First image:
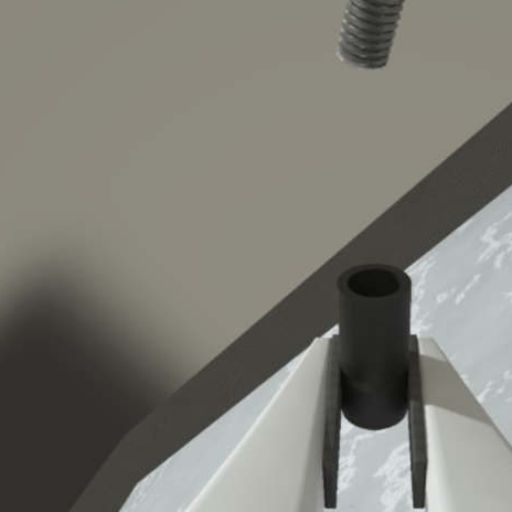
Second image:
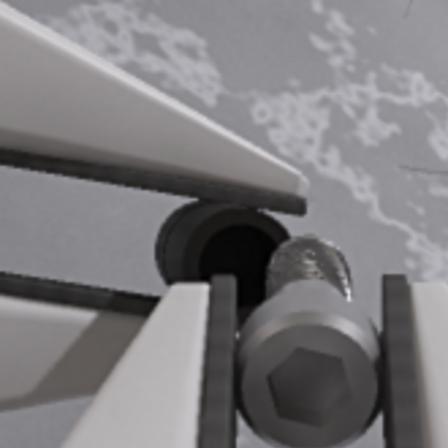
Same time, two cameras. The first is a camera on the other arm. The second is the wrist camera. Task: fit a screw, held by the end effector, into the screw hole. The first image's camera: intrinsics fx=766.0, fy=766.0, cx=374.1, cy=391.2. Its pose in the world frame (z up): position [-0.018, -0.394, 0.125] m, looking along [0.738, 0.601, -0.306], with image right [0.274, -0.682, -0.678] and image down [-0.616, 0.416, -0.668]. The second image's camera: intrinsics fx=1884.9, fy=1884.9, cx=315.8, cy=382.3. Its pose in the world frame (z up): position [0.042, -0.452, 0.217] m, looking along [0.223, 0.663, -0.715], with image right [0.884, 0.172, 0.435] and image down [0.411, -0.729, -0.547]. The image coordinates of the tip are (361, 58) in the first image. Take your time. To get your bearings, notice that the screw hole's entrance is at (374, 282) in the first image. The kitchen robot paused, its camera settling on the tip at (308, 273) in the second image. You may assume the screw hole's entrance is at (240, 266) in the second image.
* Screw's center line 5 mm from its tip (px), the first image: (372, 13)
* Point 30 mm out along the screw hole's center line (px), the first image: (373, 49)
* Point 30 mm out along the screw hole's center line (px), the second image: (304, 293)
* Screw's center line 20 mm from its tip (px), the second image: (309, 370)
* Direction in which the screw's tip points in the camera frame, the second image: [-0.01, -0.35, 0.94]
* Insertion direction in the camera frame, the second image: [-0.19, -0.12, 0.97]
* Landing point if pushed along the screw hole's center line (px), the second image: (246, 251)
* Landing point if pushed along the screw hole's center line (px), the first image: (364, 281)
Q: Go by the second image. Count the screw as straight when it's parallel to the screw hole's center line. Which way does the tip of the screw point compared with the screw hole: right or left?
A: Right
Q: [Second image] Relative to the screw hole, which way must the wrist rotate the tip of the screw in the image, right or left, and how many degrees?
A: Left, 10 degrees
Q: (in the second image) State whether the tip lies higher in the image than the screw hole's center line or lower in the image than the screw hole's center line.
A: Higher
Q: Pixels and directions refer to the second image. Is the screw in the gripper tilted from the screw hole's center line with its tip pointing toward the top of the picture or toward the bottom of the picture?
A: Up
